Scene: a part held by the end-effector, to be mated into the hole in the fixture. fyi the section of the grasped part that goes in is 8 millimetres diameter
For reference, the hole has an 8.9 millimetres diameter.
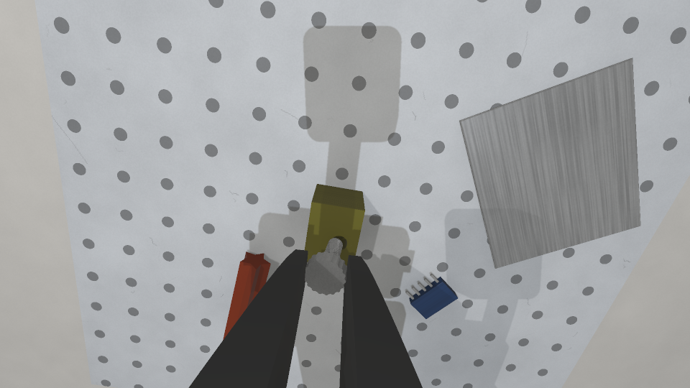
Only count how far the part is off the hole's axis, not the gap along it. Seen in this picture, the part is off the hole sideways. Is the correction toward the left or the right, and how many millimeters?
Toward the right, 2 mm

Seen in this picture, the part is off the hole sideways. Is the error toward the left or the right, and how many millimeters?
Toward the left, 2 mm

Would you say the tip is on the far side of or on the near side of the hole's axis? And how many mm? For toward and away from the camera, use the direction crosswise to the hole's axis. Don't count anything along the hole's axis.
0 mm

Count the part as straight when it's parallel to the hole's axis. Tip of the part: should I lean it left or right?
Left.

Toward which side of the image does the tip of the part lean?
Right

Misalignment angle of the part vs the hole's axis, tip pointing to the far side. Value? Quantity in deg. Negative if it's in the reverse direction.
-3

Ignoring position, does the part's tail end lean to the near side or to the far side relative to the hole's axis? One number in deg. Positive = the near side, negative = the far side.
-3

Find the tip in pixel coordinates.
(335, 244)

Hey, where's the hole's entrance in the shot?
(338, 243)

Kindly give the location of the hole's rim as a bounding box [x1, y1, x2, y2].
[330, 235, 347, 250]

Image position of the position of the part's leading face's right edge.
(342, 245)

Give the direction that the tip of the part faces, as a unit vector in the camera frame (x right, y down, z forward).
[0.15, -0.38, 0.91]

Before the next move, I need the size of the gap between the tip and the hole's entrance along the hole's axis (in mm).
2 mm

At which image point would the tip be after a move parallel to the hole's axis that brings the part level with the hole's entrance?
(335, 242)

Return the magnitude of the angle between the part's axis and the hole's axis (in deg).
8°
